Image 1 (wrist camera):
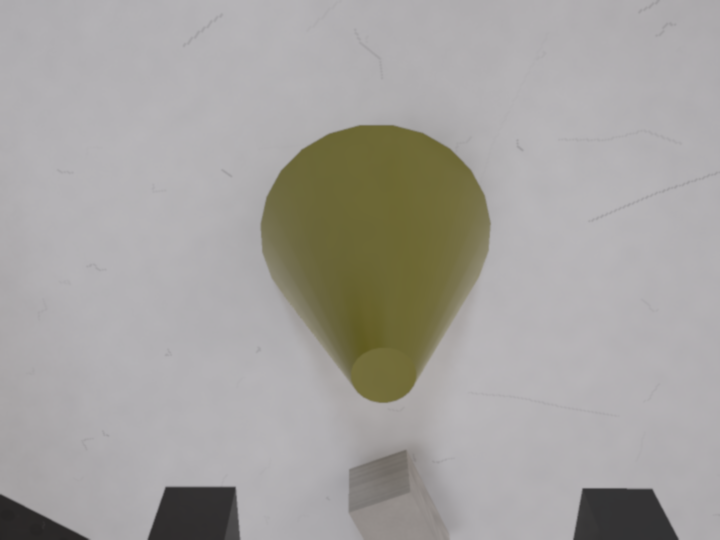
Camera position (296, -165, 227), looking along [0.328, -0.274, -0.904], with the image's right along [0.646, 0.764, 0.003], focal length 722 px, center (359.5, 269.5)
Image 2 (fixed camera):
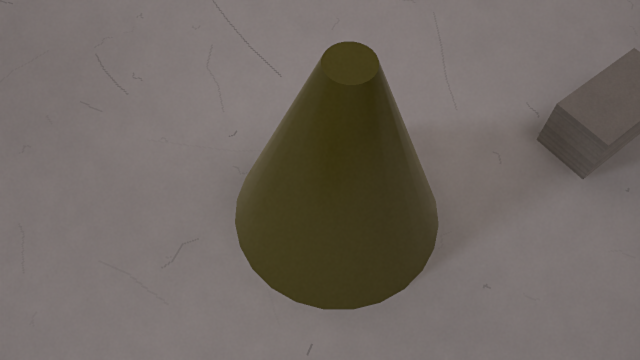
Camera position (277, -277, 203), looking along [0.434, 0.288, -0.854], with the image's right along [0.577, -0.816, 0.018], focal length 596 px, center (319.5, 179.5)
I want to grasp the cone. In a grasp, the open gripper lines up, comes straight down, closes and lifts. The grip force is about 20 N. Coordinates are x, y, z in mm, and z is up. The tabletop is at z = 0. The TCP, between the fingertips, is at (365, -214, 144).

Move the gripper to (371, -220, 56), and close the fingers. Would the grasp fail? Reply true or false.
false

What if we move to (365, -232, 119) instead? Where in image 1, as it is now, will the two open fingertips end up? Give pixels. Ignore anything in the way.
(193, 477) and (459, 478)
